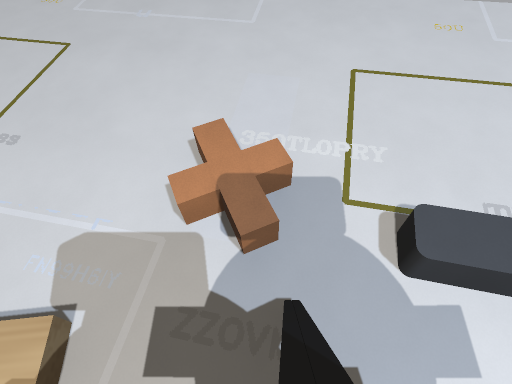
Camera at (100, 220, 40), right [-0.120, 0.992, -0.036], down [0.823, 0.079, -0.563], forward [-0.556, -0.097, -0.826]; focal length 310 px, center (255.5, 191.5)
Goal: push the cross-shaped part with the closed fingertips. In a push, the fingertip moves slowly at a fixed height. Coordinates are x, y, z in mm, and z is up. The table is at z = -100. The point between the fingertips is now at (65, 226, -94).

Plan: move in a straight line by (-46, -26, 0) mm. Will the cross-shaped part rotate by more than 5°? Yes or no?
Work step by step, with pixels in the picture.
The push goes from (291, 304) to (245, 205).
In the picture, it goes mostly up.
The center of mass is at (232, 180). Projected to the push's height, it's at (233, 185).
The push's line passes through the center of mass.
Pushing up, through the center of mass, slides it with almost no turn.
Answer: No
